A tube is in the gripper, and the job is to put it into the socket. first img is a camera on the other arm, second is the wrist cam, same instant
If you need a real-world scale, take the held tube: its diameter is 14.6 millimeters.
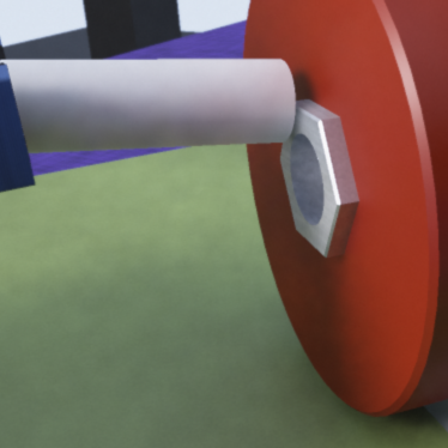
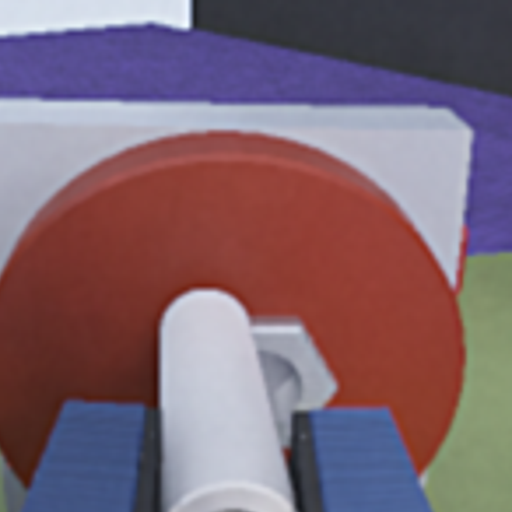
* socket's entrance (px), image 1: (306, 179)
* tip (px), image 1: (280, 101)
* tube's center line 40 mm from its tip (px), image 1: (48, 106)
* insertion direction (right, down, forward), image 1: [0.93, -0.20, 0.32]
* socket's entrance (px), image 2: (255, 391)
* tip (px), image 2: (205, 331)
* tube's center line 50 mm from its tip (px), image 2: (224, 488)
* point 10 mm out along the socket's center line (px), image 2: (259, 422)
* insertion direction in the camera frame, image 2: [-0.03, -0.20, 0.98]
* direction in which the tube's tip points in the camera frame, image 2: [-0.05, -0.09, 0.99]
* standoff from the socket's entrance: 1.0 mm
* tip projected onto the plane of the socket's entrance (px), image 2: (205, 328)
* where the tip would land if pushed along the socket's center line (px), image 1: (285, 100)
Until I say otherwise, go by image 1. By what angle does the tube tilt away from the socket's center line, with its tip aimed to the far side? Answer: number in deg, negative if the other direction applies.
3
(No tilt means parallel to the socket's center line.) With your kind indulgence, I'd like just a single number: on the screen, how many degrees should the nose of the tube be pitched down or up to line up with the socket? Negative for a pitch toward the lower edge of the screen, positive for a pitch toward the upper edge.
+6°
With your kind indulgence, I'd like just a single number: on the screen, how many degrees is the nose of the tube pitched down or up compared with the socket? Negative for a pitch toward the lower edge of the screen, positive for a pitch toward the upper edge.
-6°
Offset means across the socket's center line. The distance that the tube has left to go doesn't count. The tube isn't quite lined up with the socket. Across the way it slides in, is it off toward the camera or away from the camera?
away
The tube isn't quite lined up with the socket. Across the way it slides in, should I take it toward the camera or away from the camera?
toward
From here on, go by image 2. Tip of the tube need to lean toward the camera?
Yes
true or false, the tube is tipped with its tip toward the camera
false
